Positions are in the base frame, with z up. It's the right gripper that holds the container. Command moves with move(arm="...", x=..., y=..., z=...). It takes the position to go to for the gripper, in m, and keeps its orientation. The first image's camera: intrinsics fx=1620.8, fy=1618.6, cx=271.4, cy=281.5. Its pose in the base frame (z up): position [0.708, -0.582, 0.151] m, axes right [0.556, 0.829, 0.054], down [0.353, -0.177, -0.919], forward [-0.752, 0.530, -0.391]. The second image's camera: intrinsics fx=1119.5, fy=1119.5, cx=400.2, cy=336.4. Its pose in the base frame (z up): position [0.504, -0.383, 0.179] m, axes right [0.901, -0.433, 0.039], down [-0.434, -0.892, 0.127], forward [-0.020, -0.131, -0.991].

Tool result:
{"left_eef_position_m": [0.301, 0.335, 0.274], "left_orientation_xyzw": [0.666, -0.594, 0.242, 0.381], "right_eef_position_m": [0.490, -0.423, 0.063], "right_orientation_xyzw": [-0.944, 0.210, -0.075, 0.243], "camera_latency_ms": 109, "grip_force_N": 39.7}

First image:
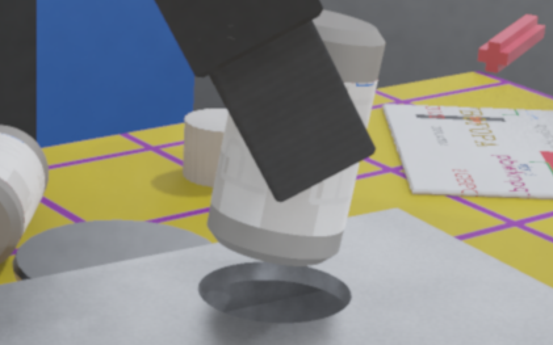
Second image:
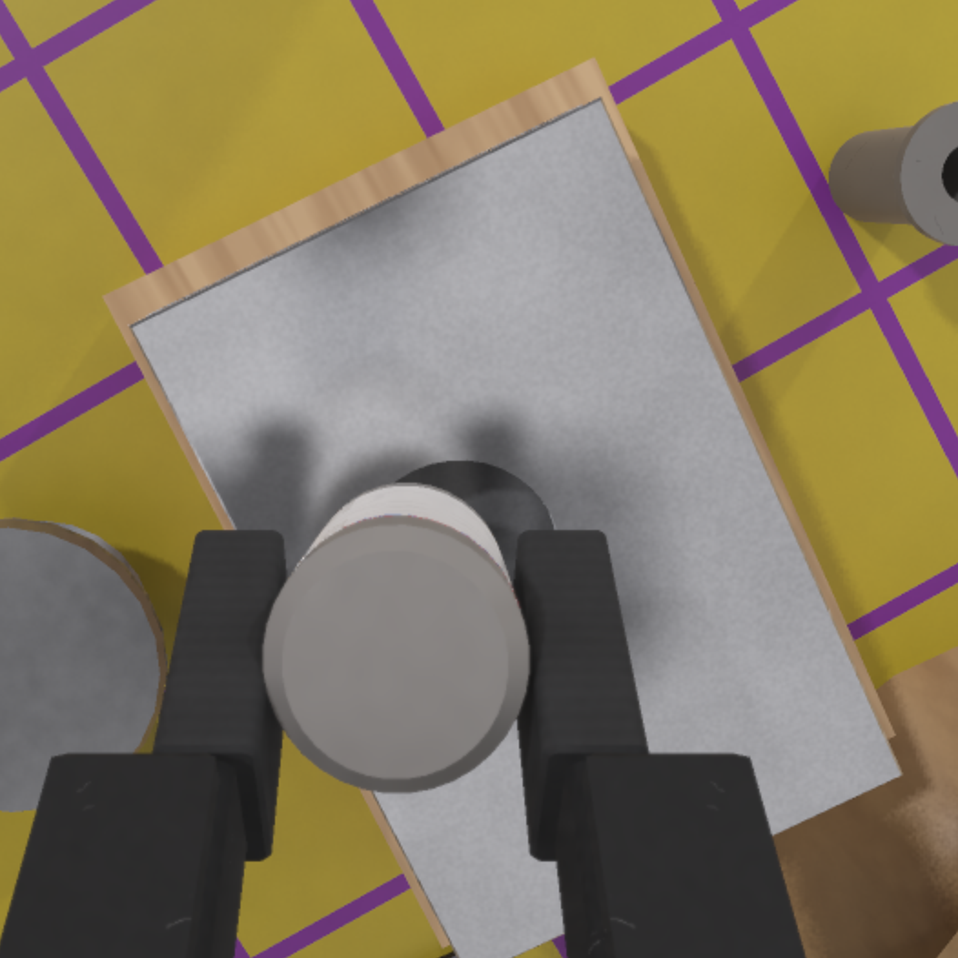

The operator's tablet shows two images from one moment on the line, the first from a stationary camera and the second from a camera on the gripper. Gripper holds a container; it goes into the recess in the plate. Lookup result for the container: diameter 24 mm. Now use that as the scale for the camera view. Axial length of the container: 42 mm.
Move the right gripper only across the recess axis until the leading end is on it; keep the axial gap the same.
move(arm="right", x=0.496, y=-0.426, z=0.063)
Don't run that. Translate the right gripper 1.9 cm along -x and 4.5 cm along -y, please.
move(arm="right", x=0.471, y=-0.468, z=0.063)
